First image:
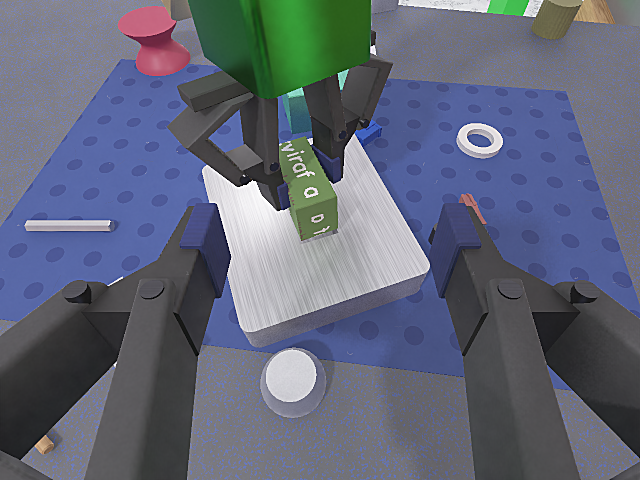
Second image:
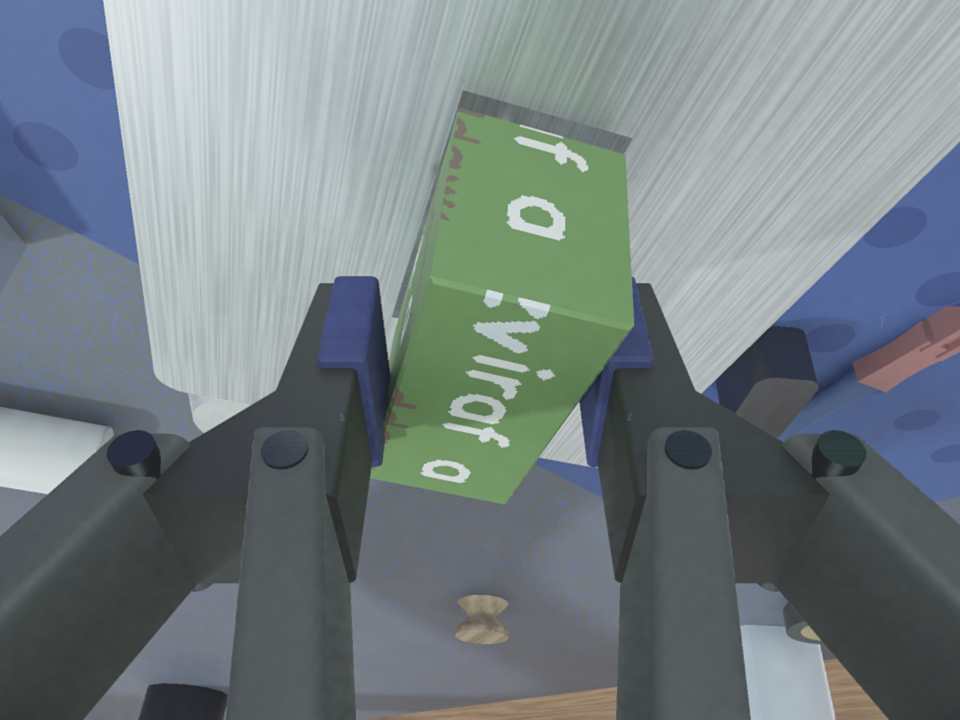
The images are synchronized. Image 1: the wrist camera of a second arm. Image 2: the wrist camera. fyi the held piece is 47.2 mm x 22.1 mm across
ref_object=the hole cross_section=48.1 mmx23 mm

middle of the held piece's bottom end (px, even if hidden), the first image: [305, 204]
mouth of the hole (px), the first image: [306, 206]
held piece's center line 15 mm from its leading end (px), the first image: [303, 187]
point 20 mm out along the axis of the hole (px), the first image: [304, 184]
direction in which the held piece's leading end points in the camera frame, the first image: [0.04, 0.52, 0.85]
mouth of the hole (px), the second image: [494, 240]
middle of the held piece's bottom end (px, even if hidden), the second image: [492, 253]
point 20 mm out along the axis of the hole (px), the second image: [488, 346]
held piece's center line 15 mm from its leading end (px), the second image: [484, 331]
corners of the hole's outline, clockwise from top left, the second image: [462, 89], [632, 138], [515, 343], [391, 317]
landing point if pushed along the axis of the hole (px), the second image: [493, 241]
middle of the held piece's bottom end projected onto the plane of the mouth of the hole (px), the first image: [306, 207]

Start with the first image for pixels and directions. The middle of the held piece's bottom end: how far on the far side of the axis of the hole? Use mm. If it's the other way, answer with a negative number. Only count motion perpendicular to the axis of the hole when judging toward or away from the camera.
-0.1

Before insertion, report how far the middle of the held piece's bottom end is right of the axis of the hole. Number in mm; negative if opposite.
-0.1

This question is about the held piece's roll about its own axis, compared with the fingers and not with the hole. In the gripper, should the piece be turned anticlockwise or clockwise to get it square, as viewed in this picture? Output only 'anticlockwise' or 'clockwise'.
anticlockwise

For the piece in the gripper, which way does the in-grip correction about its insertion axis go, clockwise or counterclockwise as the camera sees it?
counterclockwise

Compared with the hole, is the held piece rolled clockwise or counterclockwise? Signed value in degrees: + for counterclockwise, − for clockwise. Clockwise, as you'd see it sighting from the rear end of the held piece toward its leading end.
1

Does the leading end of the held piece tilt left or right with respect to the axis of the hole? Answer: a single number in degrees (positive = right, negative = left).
2

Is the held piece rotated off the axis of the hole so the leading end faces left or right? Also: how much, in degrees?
2 degrees right
